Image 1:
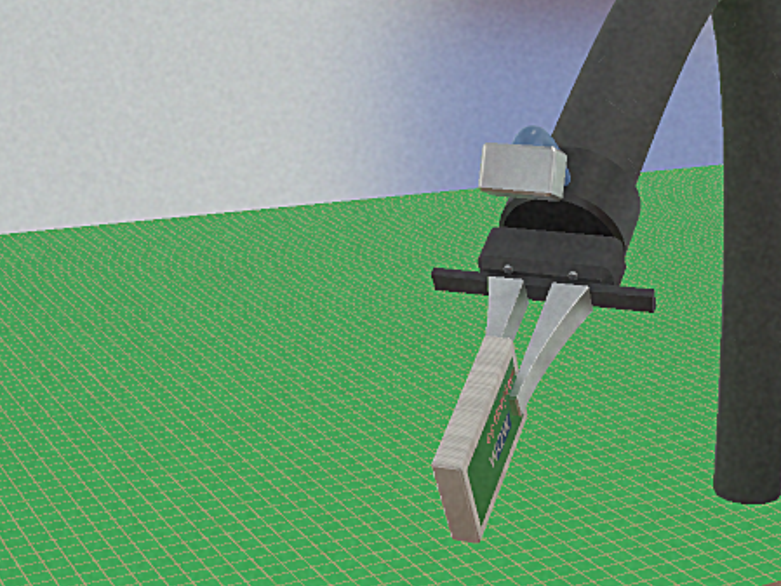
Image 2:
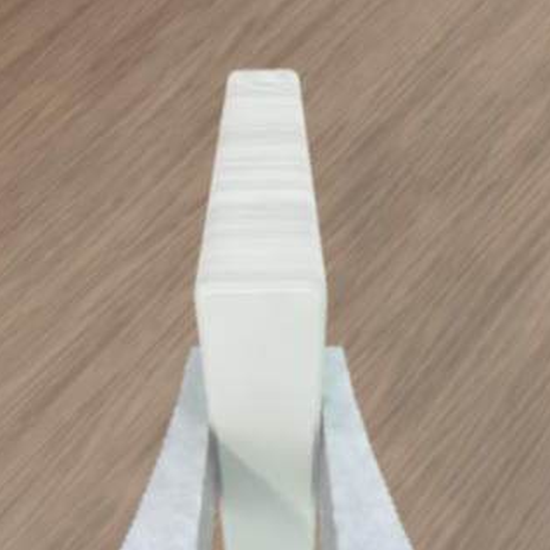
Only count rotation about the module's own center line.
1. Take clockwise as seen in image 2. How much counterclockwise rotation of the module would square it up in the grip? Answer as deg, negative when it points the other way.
-1
